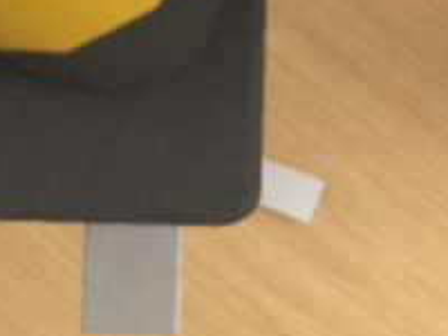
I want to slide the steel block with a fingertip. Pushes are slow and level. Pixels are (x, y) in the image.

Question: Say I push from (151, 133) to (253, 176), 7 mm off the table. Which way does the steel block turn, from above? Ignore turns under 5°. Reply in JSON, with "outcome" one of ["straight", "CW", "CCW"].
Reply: {"outcome": "straight"}
